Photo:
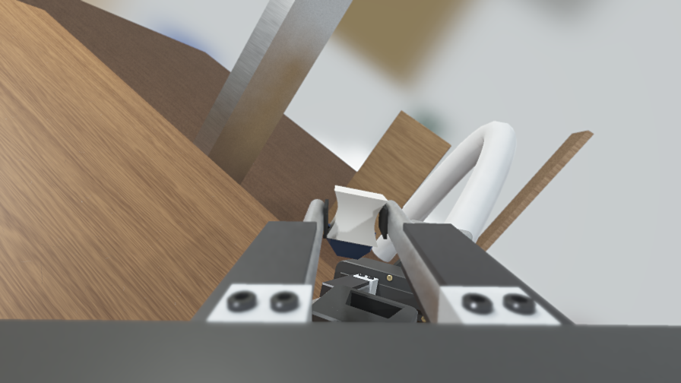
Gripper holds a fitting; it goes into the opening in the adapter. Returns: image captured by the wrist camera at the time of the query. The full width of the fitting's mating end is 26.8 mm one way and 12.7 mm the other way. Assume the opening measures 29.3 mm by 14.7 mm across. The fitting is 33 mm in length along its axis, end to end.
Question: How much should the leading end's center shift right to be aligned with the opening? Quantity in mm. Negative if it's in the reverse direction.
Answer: 15.6
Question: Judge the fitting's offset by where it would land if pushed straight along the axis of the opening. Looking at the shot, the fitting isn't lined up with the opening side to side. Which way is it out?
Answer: Left
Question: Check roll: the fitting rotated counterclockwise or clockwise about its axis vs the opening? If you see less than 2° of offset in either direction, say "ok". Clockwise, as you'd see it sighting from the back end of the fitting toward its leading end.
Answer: Counterclockwise
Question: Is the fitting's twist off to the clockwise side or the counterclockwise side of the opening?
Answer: counterclockwise
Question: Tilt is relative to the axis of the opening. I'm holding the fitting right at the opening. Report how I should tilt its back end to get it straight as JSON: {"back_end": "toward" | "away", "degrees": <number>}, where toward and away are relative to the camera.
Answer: {"back_end": "toward", "degrees": 1.8}
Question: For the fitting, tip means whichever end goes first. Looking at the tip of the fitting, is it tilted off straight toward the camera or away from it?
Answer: Toward
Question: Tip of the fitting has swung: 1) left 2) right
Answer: 1
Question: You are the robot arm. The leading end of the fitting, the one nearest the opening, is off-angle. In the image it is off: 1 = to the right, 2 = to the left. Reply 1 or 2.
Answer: 2
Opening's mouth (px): [371, 304]
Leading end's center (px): [347, 255]
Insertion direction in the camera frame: [-0.10, 0.99, 0.12]
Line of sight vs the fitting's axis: 71.2°
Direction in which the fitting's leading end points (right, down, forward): [-0.19, 0.98, 0.10]
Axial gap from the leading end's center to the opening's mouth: 24.7 mm
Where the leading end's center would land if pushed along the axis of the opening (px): [342, 300]
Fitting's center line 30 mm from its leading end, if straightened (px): [353, 198]
